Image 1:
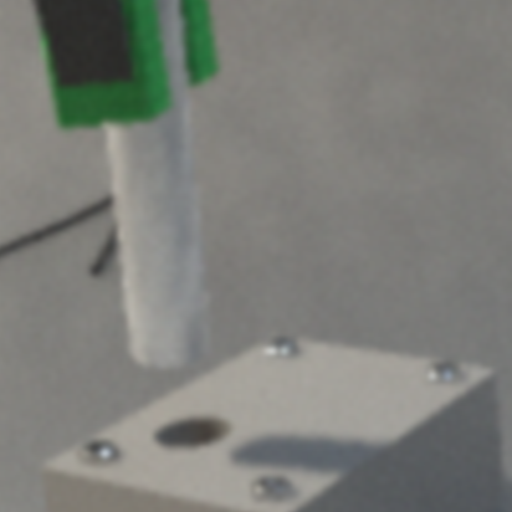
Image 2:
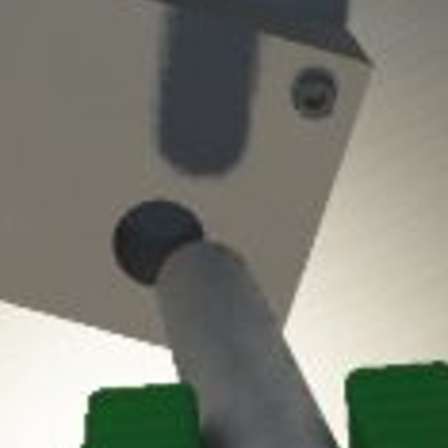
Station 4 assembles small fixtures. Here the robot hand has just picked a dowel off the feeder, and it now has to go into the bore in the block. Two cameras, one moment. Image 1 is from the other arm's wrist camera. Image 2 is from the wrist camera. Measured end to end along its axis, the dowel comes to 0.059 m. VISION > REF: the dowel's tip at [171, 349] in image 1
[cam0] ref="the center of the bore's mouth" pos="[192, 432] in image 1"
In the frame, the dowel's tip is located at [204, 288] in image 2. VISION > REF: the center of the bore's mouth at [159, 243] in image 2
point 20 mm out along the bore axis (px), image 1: [175, 295]
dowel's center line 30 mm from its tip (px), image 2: [252, 414]
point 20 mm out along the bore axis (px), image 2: [160, 318]
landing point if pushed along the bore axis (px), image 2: [199, 239]
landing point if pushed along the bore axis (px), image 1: [183, 446]
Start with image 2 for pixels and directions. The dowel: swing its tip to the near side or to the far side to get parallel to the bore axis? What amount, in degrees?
near side, 4°
